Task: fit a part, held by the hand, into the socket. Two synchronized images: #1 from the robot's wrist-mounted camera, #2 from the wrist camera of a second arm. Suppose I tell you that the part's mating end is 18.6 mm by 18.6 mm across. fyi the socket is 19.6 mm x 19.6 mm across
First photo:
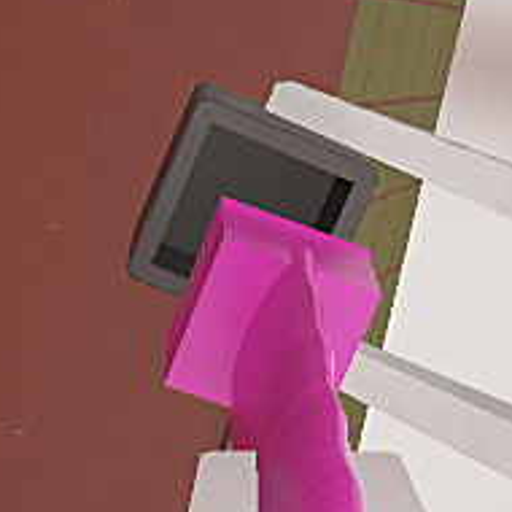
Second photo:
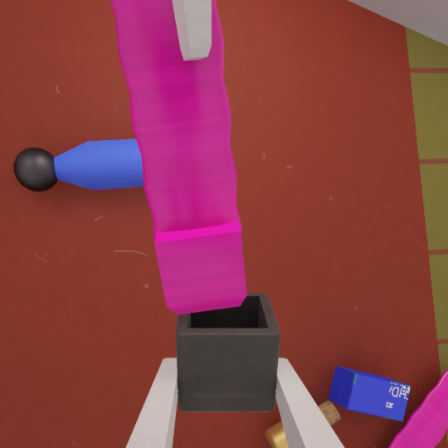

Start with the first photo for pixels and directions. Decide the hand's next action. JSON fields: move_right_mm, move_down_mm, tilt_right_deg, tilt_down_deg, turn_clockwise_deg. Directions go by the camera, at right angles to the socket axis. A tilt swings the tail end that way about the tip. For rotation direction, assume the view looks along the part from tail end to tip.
{"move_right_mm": -1.4, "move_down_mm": -6.1, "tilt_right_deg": 1, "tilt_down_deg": -8, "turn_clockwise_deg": 2}
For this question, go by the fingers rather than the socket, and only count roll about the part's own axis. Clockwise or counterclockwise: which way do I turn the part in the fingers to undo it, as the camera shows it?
counterclockwise
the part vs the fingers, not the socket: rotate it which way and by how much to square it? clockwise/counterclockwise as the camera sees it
counterclockwise, 21°
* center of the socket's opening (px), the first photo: [252, 223]
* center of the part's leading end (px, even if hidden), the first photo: [265, 280]
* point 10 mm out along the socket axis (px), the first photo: [256, 239]
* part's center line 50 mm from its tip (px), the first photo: [286, 478]
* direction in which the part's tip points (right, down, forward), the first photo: [0.00, -0.33, 0.94]
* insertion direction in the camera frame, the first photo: [-0.02, -0.20, 0.98]
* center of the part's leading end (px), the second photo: [207, 296]
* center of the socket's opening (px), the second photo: [226, 310]
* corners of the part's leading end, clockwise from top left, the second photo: [177, 288], [233, 280], [240, 306], [176, 314]
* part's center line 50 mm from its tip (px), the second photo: [174, 76]
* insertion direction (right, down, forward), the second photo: [0.00, 0.92, 0.39]
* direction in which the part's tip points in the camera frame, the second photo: [0.13, 0.90, 0.42]
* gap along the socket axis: 0.0056 m
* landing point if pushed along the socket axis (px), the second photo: [207, 316]
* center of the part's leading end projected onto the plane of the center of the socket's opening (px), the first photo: [262, 270]
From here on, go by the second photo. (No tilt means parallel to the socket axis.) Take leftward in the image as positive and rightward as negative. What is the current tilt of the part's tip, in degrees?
-7°
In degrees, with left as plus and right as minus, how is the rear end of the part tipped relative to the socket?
+7°
